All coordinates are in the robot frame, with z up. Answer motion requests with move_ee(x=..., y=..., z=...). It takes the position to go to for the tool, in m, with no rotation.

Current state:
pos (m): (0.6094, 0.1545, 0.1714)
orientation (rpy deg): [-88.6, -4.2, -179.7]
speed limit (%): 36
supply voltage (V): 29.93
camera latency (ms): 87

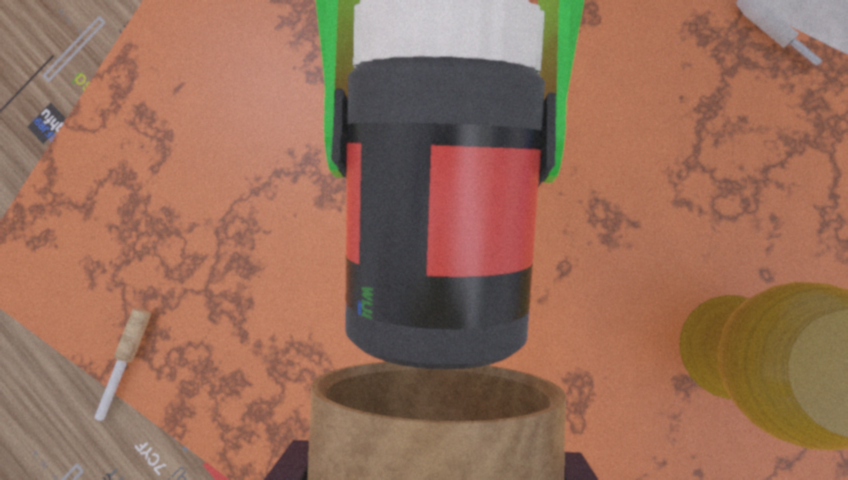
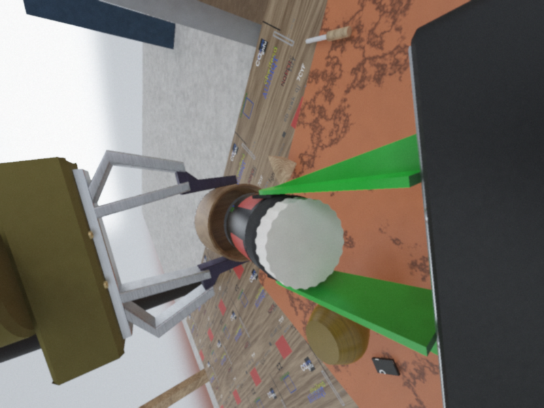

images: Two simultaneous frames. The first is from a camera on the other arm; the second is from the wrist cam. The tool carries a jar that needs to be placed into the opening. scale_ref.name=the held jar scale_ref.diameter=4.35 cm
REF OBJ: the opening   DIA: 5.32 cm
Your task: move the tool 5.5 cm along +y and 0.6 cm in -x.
move_ee(x=0.6034, y=0.2095, z=0.1714)

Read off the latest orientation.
[-88.6, -4.2, -179.7]
